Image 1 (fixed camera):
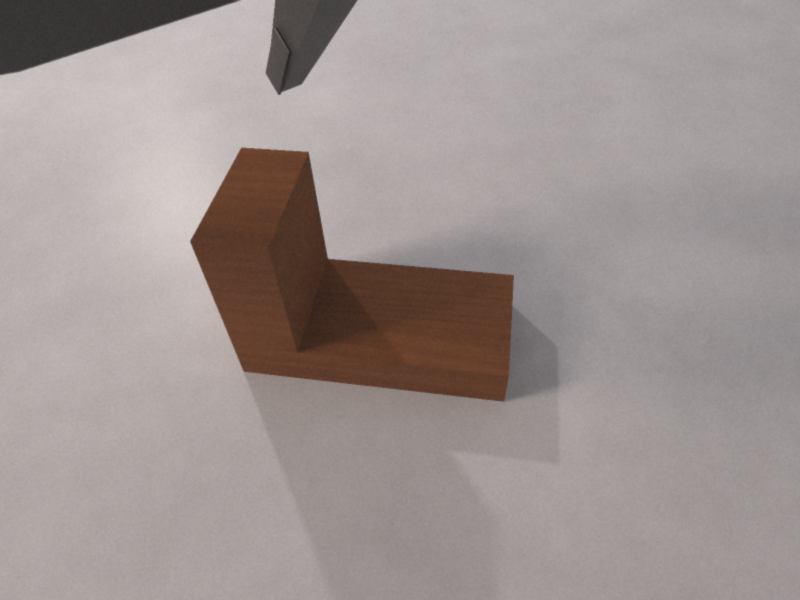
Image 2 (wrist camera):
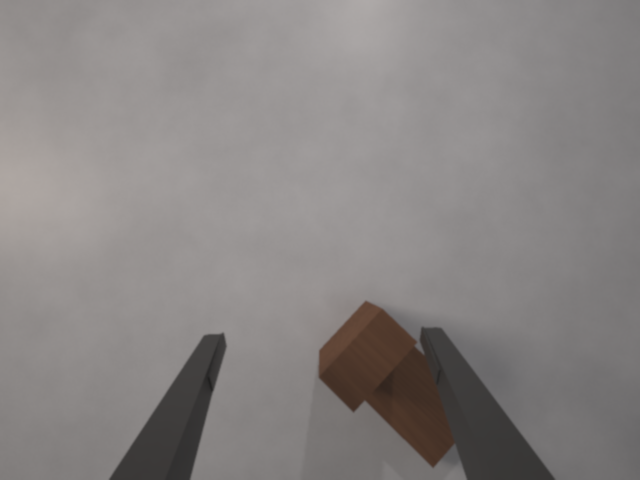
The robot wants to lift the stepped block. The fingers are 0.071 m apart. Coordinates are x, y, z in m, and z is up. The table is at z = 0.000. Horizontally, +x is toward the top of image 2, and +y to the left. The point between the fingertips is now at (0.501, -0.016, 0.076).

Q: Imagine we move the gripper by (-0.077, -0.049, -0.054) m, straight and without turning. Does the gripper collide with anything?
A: No.

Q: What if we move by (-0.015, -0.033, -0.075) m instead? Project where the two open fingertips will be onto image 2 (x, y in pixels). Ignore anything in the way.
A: (317, 343) and (441, 339)

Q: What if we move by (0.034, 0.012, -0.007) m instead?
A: (202, 248) and (382, 243)

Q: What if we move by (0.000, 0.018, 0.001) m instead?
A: (175, 339) and (370, 333)

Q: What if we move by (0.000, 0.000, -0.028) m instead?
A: (242, 328) and (402, 323)
